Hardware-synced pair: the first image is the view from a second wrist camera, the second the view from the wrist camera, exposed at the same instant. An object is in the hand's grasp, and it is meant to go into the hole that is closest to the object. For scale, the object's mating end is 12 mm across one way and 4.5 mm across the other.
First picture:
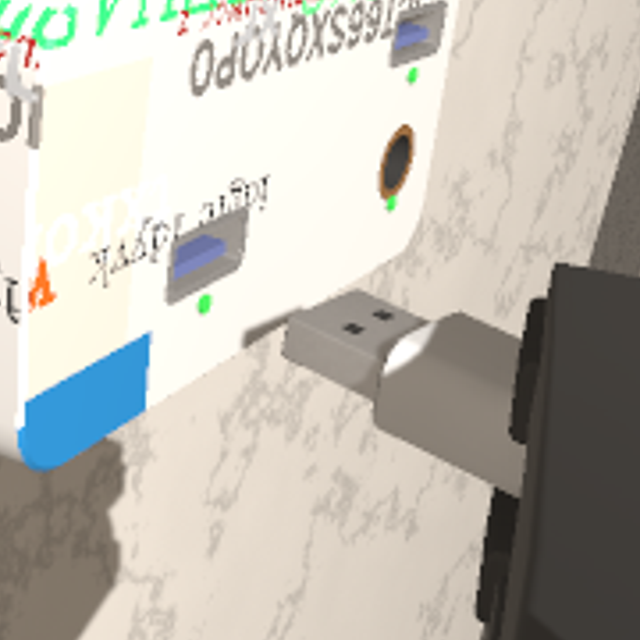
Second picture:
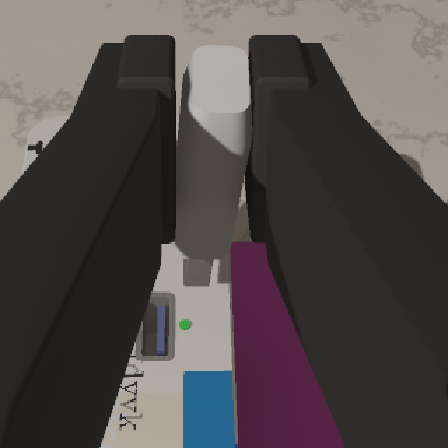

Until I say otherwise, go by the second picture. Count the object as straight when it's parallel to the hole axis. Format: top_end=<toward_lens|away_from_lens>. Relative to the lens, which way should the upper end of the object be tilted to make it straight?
top_end=away_from_lens
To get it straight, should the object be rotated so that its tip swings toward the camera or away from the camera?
Toward the camera
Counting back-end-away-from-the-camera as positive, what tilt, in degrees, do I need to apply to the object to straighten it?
8 degrees
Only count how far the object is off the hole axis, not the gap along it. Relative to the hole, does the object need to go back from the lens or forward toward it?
Forward toward the lens, 9 mm.
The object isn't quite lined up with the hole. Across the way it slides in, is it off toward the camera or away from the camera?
away
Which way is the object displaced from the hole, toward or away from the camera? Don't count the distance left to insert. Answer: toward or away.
away
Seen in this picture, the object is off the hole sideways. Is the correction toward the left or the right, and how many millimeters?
Toward the left, 7 mm
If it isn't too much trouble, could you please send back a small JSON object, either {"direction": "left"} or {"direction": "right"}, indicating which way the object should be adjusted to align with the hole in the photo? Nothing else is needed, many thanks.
{"direction": "left"}
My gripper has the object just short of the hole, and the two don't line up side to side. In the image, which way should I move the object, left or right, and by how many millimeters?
Left, 7 mm
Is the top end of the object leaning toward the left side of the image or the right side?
Right side
